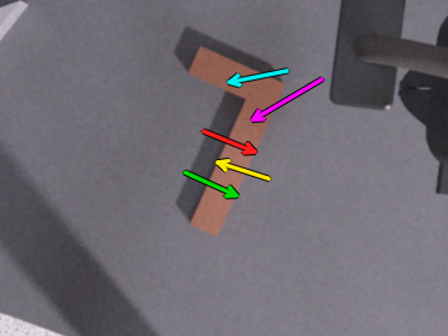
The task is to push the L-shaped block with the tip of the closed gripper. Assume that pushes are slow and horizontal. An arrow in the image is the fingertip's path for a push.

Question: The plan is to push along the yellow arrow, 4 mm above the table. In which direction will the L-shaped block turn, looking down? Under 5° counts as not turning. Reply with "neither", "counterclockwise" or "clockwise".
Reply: clockwise
